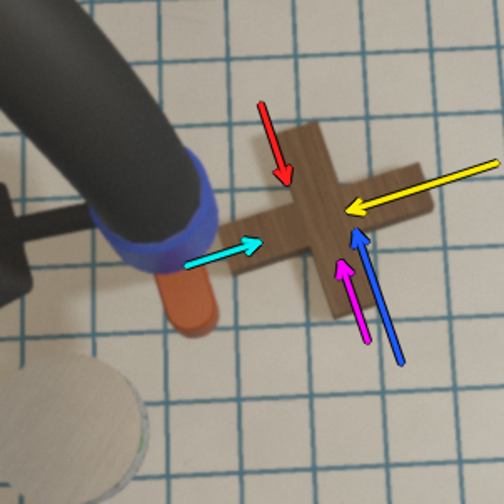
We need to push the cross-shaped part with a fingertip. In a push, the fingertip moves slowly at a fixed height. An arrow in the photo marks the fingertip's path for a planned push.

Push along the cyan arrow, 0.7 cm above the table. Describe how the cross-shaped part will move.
It slides along with almost no turn.
